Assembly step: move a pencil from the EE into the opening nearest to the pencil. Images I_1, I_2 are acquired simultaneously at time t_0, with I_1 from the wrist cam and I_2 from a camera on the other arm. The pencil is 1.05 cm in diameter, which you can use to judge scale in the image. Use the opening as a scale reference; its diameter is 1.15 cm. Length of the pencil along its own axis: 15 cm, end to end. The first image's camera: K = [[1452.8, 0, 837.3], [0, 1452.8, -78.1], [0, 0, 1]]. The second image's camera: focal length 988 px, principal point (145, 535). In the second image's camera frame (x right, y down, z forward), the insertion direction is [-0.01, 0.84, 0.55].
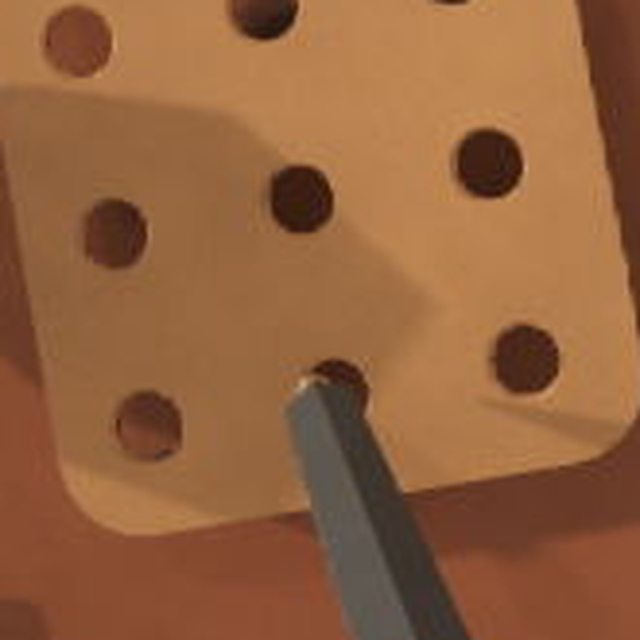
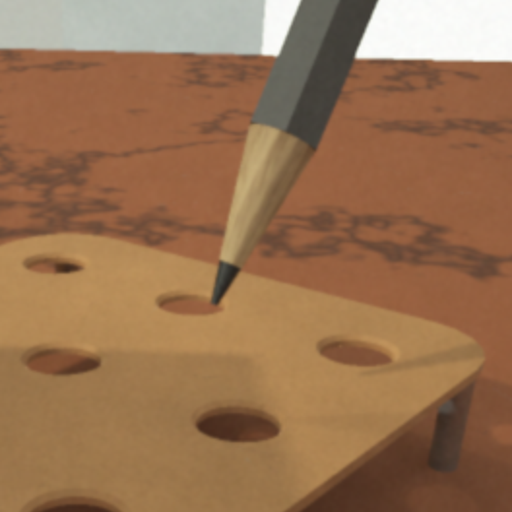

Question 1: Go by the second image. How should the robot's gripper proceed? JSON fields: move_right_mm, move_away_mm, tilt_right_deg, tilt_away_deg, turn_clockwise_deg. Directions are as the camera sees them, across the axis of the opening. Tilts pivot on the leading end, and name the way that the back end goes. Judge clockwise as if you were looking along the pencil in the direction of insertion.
{"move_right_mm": 4.3, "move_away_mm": -6.4, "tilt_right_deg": -20, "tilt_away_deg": -23, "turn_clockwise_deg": 0}
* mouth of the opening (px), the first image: (334, 395)
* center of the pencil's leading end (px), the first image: (306, 375)
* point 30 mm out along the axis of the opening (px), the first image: (246, 462)
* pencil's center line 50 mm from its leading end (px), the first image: (345, 478)
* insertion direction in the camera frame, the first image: [0.07, 0.01, 1.00]
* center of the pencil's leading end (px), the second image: (213, 304)
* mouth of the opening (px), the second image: (238, 420)
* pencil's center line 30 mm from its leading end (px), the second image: (306, 80)
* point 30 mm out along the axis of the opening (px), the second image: (255, 191)
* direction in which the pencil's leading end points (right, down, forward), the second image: [-0.38, 0.90, 0.20]
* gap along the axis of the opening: 14 mm
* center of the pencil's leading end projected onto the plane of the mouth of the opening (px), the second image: (209, 398)
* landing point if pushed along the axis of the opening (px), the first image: (343, 350)
